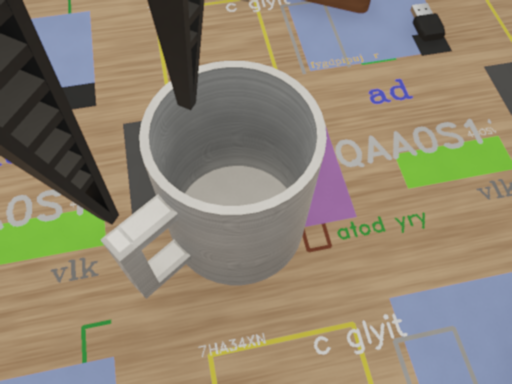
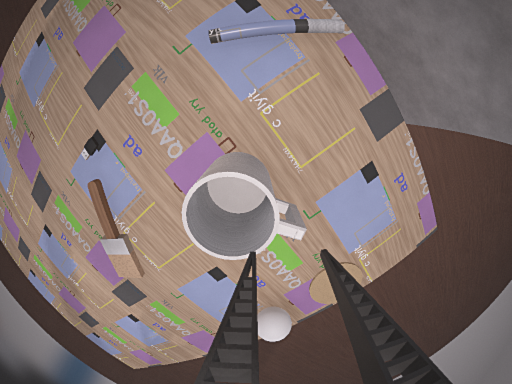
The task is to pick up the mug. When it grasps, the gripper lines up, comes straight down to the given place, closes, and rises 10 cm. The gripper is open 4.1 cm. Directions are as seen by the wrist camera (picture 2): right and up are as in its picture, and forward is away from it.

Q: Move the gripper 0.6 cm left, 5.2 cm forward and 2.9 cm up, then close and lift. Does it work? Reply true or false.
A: true

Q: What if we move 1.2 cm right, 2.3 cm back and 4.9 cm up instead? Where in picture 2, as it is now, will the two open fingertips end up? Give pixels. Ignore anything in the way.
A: [279, 170] and [354, 171]

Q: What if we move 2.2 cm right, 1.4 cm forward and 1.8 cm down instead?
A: [287, 272] and [341, 268]

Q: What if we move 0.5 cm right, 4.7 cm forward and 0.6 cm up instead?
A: [261, 230] and [309, 229]

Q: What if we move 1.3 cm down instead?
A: [256, 273] and [319, 271]

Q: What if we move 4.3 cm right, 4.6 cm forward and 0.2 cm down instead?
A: [306, 240] and [350, 237]

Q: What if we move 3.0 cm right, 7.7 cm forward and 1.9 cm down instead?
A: [286, 250] and [325, 248]

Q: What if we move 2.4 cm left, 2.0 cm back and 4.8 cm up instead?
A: [209, 174] and [289, 174]

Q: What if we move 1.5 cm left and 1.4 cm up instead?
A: [231, 232] and [297, 232]
